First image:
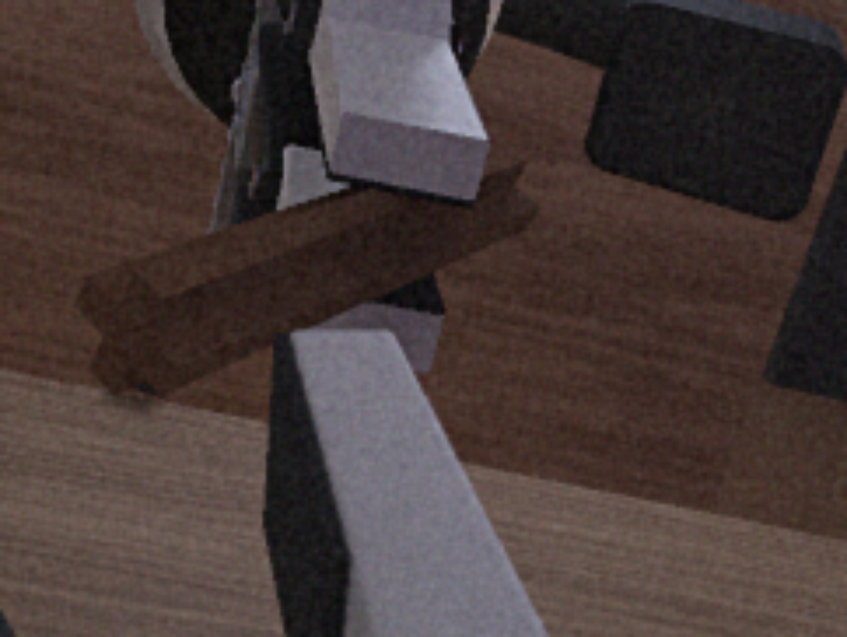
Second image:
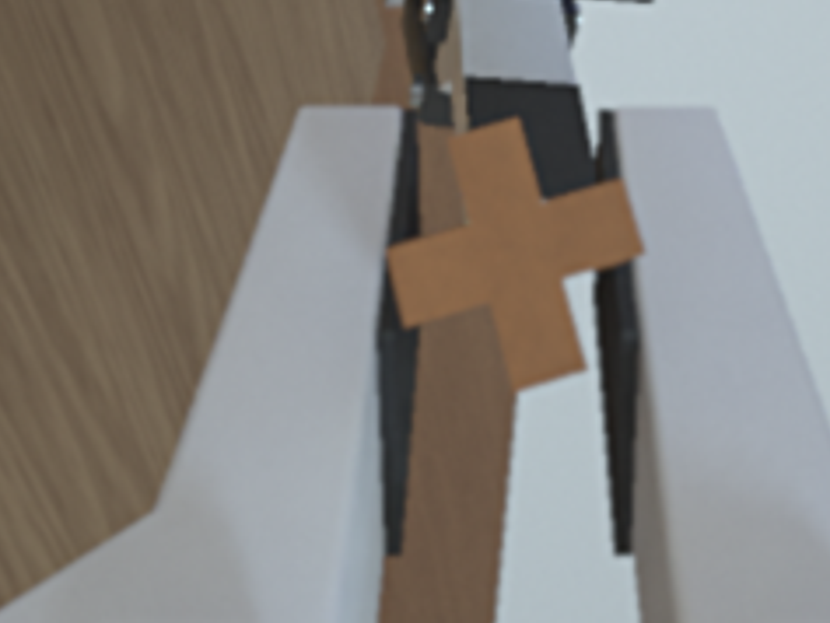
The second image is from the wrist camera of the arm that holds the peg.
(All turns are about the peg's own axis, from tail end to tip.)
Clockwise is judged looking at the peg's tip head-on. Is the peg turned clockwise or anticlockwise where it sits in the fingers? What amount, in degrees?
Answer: 16° clockwise
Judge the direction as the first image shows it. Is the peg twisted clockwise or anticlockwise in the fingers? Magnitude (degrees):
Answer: 16° clockwise
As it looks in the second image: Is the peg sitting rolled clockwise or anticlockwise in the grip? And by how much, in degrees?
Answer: 16° anticlockwise
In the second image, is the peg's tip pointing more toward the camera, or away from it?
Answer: Away
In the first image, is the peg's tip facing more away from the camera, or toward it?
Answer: Toward
